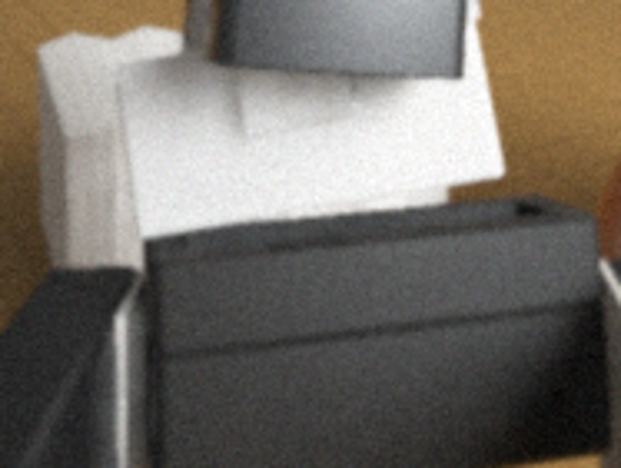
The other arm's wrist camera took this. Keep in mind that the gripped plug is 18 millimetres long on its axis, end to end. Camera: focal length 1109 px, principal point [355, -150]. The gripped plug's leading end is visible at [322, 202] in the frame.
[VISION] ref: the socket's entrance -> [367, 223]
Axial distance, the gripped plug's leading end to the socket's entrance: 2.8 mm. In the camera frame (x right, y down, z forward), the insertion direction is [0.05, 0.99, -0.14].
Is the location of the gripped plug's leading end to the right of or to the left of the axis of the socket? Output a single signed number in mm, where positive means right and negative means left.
-5
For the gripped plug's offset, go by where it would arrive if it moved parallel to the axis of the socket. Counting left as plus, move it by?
-5 mm
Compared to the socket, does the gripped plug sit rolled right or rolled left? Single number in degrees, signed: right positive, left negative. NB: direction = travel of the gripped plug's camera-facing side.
-19
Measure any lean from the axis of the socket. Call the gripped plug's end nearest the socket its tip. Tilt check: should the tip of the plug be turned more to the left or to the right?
left
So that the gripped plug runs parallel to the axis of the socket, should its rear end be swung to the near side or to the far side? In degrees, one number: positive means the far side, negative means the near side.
-2
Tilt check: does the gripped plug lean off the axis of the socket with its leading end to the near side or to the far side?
Near side
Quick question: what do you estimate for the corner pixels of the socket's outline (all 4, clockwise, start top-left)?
[180, 234], [521, 200], [553, 213], [187, 250]
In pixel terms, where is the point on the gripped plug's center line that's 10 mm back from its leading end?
[307, 108]
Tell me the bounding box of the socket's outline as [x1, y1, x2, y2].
[180, 200, 553, 250]
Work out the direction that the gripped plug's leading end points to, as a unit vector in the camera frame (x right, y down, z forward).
[0.18, 0.97, -0.18]
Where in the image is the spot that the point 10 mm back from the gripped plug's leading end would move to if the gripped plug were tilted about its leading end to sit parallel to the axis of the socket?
[318, 107]
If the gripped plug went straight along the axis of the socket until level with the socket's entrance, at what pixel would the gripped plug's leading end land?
[324, 229]
